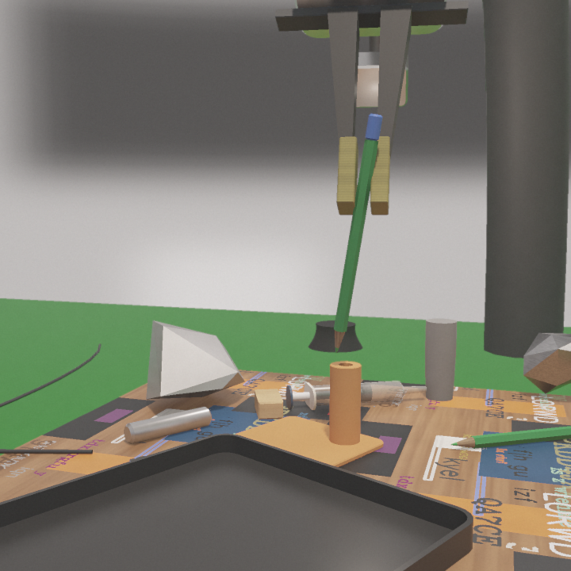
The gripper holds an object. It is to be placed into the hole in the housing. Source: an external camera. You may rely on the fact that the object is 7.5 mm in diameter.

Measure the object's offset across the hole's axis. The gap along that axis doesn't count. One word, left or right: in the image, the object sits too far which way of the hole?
left
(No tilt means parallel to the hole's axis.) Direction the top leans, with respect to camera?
Toward the camera.
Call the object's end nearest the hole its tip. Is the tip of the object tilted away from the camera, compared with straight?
Yes
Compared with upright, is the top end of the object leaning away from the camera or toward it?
toward
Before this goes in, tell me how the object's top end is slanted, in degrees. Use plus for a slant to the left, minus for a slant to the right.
-9°
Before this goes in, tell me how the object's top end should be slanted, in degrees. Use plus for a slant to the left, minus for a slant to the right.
+9°
